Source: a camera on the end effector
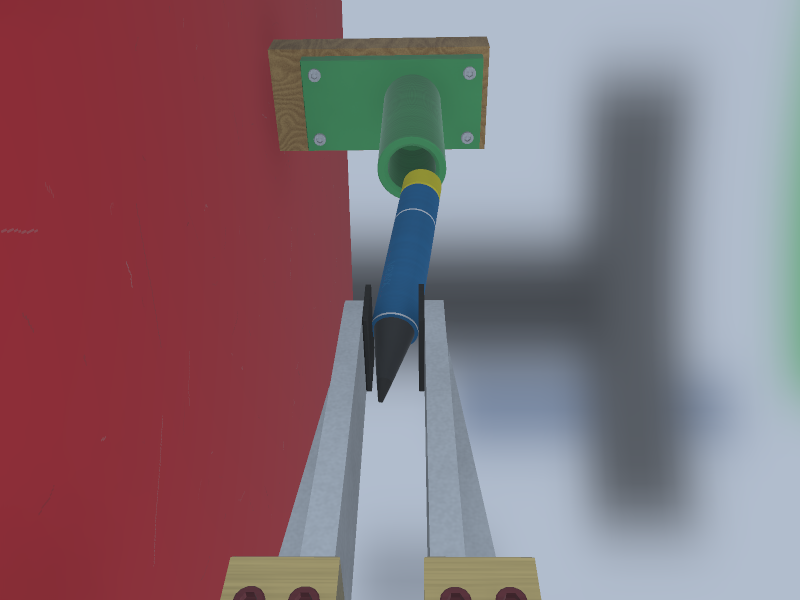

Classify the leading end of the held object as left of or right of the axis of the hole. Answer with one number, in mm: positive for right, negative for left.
3.6
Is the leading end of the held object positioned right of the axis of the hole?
yes
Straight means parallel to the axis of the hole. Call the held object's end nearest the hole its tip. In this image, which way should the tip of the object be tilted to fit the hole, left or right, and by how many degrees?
Left, 7 degrees
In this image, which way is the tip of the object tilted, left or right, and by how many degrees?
Right, 7 degrees
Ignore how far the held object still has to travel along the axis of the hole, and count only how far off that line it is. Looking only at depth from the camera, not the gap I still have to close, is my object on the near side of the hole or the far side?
It's on the near side.
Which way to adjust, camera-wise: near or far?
Far.
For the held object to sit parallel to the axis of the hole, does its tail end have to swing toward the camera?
yes
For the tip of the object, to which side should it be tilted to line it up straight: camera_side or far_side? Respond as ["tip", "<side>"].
["tip", "far_side"]
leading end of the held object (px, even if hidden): [422, 183]
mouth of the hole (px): [411, 169]
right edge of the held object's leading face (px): [438, 184]
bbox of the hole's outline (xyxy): [387, 147, 435, 191]
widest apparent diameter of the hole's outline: 48 px
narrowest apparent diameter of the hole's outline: 44 px
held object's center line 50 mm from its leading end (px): [401, 290]
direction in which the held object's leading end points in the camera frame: [0.14, -0.70, 0.70]
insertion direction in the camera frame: [0.02, -0.57, 0.82]
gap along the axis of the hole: 14.0 mm
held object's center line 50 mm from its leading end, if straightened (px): [424, 266]
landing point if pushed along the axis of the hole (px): [422, 165]
